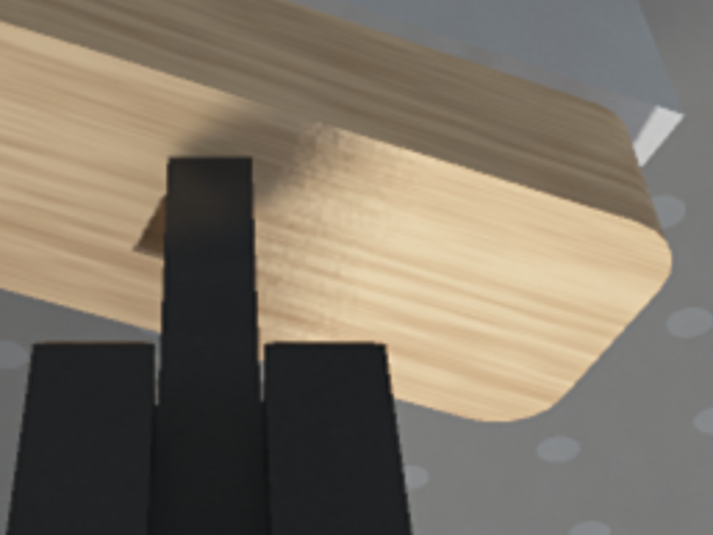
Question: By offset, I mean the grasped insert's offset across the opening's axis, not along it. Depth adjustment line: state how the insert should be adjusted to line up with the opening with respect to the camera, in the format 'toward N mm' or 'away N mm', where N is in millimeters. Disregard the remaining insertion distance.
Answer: away 8 mm
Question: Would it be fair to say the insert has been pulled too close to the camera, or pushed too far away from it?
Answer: pulled
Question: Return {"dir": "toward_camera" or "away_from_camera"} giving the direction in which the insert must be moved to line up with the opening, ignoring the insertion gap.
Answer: {"dir": "away_from_camera"}
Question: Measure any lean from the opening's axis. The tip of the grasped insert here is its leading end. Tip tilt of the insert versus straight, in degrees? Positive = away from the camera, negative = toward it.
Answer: +2°
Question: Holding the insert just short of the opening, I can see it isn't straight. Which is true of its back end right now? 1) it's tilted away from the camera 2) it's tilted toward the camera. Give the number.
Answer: 2
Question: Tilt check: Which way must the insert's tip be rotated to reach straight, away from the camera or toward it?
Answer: The tip must be rotated 2° toward the camera.
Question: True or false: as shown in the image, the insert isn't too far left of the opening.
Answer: True
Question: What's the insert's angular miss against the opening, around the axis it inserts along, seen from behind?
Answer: 22 degrees counterclockwise
